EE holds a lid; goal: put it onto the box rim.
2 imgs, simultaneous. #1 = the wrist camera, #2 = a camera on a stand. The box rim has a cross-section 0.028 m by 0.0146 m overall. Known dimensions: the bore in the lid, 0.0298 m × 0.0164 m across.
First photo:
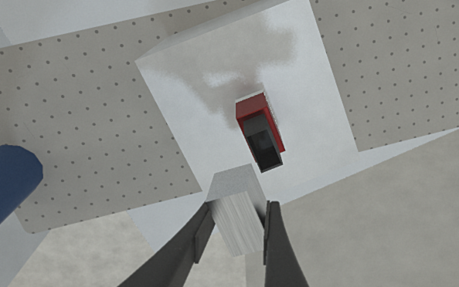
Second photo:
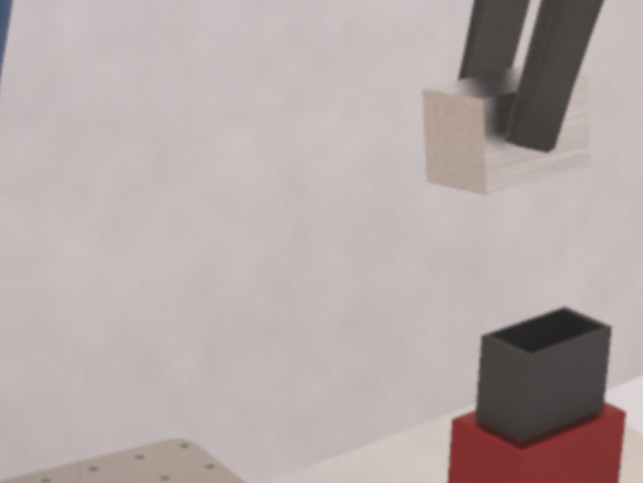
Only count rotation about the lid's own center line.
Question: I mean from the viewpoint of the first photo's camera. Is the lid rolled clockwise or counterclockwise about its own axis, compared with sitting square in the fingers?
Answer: counterclockwise

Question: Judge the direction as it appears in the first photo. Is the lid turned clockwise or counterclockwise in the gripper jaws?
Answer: counterclockwise

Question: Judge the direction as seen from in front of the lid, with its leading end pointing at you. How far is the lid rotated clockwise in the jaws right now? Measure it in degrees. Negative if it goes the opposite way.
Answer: 19
